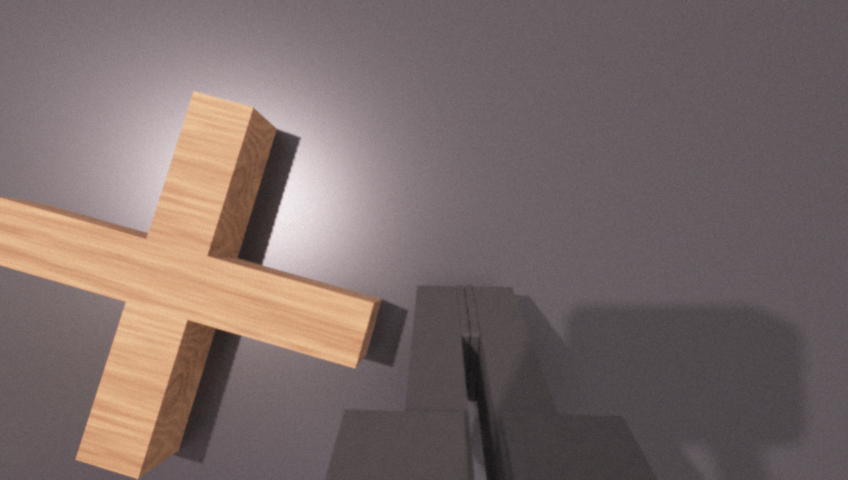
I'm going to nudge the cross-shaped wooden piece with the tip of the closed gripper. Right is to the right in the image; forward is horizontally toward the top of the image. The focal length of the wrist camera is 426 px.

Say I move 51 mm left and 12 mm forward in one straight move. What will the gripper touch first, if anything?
The cross-shaped wooden piece

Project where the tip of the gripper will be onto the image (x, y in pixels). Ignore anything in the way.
(302, 275)
